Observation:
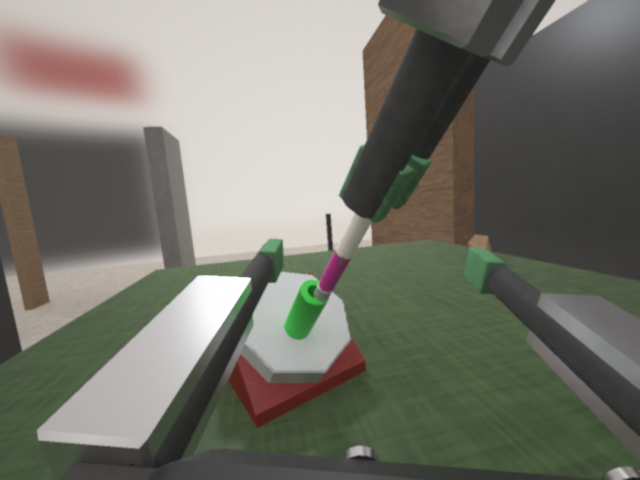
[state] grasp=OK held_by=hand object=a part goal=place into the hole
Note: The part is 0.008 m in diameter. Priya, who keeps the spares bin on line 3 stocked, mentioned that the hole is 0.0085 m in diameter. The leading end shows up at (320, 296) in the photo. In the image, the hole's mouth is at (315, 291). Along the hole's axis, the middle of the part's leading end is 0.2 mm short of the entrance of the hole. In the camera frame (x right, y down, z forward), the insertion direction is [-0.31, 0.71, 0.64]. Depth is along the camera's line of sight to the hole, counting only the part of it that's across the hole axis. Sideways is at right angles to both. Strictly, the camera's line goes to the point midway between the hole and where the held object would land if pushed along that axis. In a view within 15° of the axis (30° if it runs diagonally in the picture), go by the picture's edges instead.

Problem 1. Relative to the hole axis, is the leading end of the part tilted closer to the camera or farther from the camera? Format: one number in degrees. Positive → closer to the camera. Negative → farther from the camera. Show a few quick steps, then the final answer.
If it were straight, the part would be seen about 40° from end-on
It's seen about 40° from end-on
Its tail end leans 40 - 40 = 0°
Answer: 0
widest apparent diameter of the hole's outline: 16 px
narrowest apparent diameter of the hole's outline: 12 px
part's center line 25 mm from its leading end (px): (337, 264)
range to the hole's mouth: 15.0 cm
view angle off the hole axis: 41°
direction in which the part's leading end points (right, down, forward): [-0.31, 0.71, 0.64]
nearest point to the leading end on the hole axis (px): (315, 291)
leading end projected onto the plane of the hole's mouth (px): (320, 296)
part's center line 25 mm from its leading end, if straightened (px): (337, 264)
